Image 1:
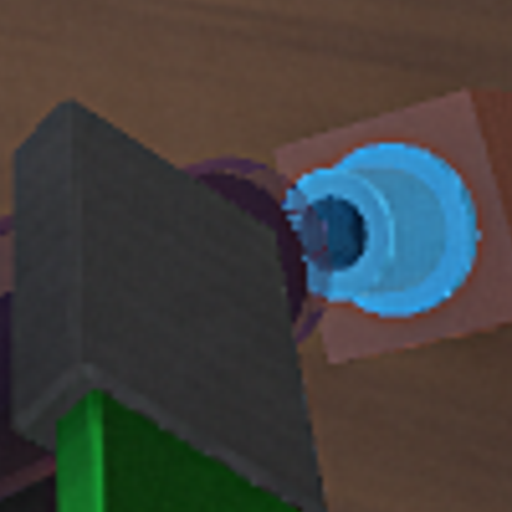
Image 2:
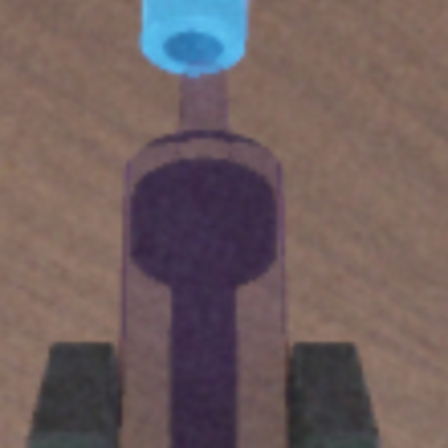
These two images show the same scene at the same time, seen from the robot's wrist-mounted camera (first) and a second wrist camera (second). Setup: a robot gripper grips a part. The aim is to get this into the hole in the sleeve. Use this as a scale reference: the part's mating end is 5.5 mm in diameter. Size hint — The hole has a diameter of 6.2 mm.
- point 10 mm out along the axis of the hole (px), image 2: [189, 132]
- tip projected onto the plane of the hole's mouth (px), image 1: [316, 233]
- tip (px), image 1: [303, 234]
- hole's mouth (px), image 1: [332, 233]

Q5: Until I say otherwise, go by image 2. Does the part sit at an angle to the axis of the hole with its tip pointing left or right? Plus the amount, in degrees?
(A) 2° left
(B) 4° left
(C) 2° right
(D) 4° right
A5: A

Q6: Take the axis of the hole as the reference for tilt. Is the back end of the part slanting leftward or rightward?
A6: It slants rightward.
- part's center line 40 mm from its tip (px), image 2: [203, 413]

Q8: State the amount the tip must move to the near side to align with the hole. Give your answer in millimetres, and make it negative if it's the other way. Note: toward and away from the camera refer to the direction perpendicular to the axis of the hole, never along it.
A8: 1

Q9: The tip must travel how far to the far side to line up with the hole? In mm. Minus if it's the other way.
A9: -1
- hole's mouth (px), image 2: [193, 48]
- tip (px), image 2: [203, 73]
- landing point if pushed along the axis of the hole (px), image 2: [204, 54]
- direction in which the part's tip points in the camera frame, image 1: [0.52, 0.02, 0.85]

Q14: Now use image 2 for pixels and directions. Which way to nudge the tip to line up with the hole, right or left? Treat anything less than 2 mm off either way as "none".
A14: none

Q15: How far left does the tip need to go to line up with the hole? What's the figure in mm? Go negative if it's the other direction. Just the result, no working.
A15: 1
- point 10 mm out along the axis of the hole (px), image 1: [277, 238]

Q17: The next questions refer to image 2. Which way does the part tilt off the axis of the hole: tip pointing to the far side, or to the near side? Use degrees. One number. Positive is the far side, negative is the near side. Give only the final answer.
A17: 7

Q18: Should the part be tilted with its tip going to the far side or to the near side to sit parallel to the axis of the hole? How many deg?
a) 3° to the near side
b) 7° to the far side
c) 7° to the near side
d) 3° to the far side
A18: c
